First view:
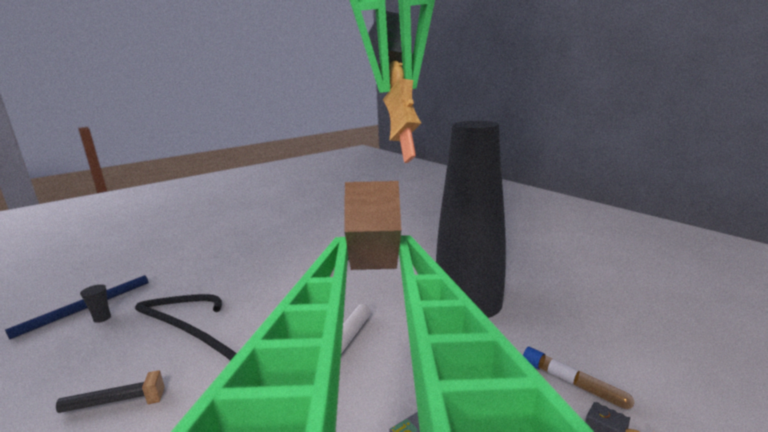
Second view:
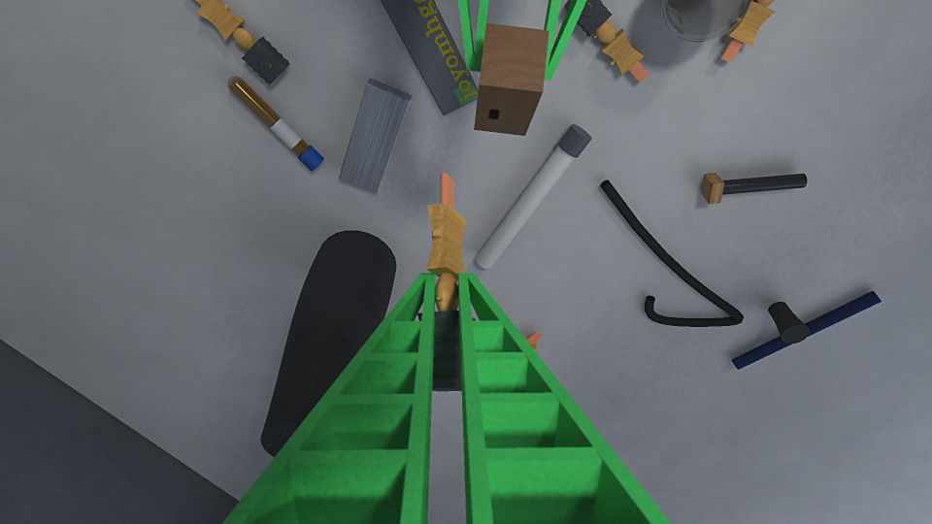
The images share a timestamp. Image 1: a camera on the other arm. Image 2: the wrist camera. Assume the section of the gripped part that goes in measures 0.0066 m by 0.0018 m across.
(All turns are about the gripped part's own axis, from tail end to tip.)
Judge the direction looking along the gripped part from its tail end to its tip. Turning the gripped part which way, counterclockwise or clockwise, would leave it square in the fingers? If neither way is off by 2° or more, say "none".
clockwise
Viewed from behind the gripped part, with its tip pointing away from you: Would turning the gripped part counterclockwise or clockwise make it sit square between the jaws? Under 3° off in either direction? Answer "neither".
clockwise
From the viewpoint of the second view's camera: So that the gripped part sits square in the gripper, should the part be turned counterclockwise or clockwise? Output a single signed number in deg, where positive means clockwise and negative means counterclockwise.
23
